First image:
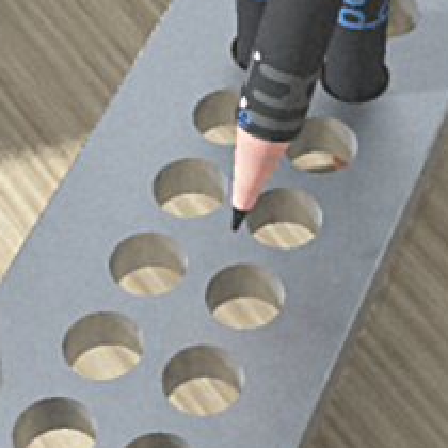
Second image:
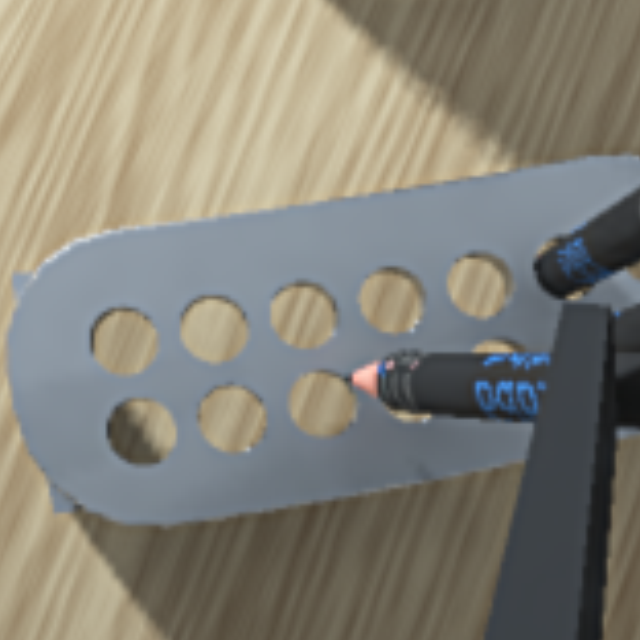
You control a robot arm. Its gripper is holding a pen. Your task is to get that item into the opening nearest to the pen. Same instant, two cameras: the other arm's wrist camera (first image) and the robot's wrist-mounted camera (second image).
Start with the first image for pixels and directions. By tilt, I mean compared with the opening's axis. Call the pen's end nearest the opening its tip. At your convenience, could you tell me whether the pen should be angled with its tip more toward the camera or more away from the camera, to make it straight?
Away
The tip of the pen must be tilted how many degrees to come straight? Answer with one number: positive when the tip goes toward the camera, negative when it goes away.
-15°
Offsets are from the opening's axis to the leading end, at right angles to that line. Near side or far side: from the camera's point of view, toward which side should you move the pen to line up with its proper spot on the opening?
Near side
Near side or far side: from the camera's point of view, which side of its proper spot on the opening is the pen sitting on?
Far side
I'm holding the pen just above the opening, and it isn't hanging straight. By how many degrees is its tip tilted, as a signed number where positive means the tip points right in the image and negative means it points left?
-15°
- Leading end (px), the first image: (234, 229)
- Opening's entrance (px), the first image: (244, 295)
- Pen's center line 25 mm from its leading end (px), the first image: (290, 48)
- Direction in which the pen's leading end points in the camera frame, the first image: [-0.28, 0.76, 0.59]
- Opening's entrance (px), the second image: (323, 403)
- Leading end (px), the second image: (348, 378)
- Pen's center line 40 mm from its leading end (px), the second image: (508, 387)
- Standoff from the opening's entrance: 7.3 mm
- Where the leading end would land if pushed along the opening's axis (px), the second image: (343, 381)
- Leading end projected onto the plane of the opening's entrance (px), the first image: (235, 267)
